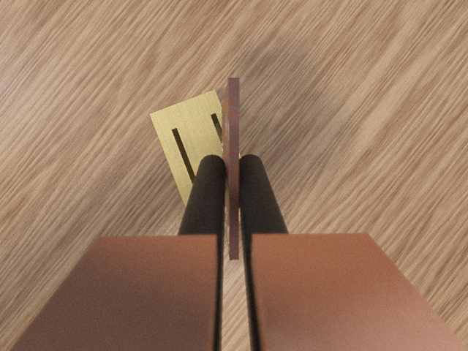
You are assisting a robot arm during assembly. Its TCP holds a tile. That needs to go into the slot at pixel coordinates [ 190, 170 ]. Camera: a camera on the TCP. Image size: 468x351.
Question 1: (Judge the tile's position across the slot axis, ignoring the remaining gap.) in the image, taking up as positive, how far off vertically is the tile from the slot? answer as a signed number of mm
+9.7 mm
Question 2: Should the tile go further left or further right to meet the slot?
left
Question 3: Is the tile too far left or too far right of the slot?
right
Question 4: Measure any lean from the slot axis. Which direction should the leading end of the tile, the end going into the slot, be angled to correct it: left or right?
right
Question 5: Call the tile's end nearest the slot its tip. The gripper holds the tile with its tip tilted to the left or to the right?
The tip is tilted to the left.
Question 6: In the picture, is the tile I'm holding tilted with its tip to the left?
Yes
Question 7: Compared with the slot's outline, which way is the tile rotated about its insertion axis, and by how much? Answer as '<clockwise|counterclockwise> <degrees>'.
clockwise 20
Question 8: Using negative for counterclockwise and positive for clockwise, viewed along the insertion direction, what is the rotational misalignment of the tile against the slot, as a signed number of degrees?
+20°
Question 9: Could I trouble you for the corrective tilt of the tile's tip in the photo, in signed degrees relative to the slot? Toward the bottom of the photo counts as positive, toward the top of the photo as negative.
+8°
